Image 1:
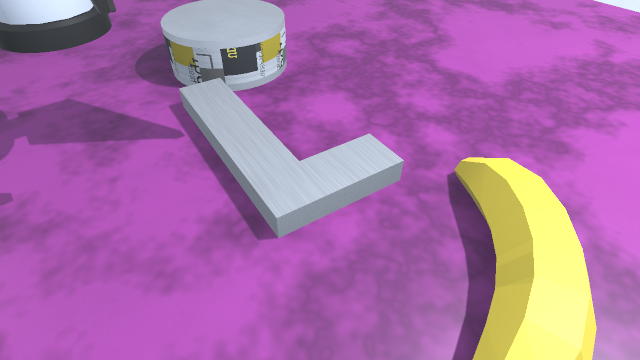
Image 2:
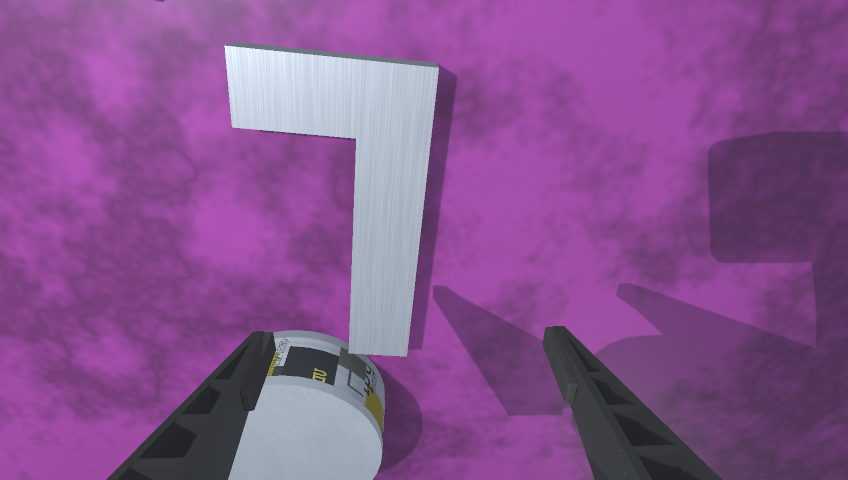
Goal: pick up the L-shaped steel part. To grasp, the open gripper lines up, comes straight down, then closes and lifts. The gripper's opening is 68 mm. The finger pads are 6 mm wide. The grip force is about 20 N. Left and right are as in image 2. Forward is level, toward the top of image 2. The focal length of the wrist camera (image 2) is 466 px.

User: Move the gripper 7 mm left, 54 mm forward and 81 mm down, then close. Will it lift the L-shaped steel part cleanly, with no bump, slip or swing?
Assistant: No

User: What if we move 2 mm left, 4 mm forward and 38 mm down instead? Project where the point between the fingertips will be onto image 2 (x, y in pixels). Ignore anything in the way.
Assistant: (403, 249)

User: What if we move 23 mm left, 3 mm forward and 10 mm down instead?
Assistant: (324, 305)

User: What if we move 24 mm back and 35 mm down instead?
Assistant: (410, 325)
